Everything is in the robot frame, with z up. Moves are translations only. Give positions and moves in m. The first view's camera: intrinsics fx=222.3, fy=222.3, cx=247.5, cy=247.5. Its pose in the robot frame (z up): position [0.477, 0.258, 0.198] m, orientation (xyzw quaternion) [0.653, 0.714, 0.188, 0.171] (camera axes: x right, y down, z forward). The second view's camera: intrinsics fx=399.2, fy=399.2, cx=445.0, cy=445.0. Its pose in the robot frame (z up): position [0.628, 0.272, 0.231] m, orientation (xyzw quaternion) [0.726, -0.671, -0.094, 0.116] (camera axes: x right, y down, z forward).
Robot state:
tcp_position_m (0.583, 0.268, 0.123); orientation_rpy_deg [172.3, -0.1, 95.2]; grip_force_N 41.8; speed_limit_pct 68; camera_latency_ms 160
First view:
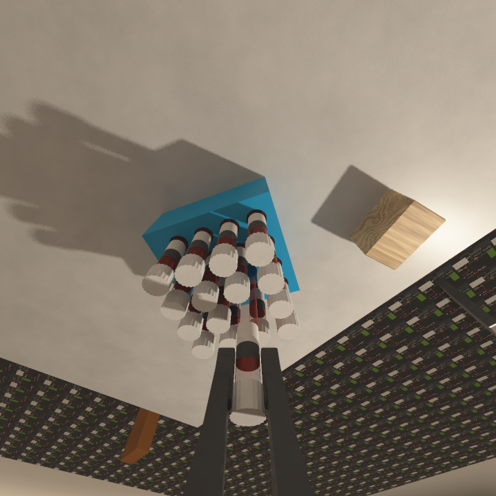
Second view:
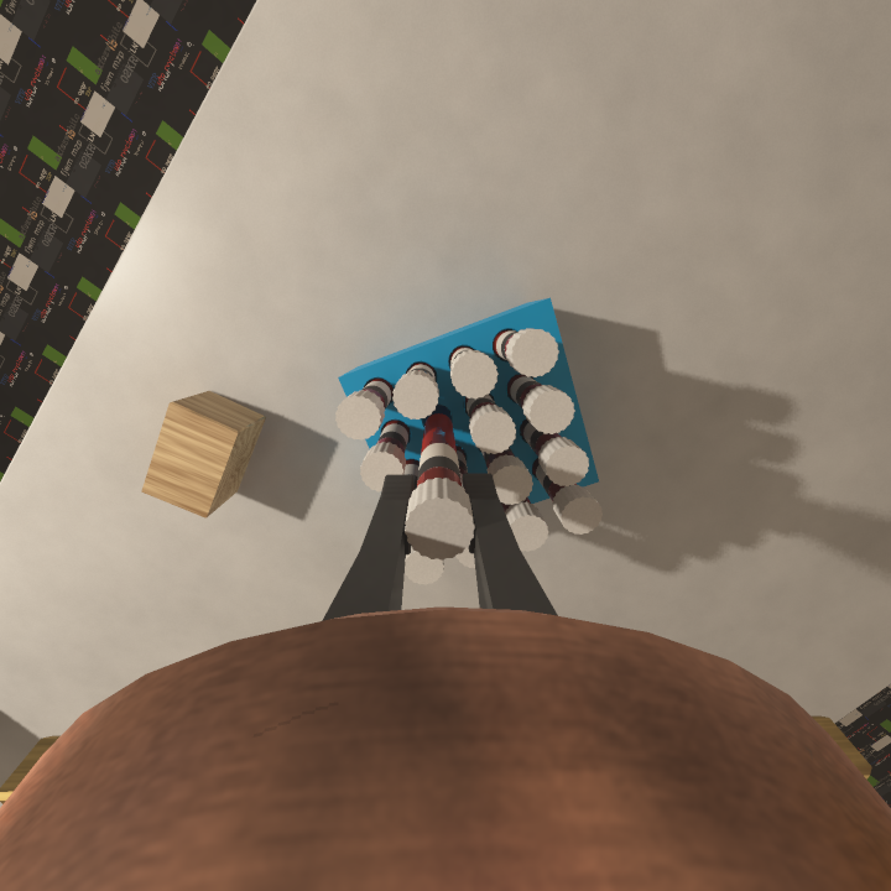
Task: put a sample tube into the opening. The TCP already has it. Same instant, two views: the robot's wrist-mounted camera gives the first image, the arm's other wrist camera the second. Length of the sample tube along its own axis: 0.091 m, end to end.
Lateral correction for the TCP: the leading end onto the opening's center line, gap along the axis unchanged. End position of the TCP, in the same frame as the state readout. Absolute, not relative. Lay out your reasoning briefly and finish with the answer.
Now at (0.583, 0.268, 0.123)
Move by (0.000, 0.001, 0.000)
x: 0.583 + 0.000 = 0.583
y: 0.268 + 0.001 = 0.269
z: 0.123 + 0.000 = 0.123
Final answer: (0.583, 0.269, 0.123)
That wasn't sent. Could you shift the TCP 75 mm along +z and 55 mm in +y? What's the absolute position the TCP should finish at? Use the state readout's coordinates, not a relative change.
(0.583, 0.323, 0.198)
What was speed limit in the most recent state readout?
68%
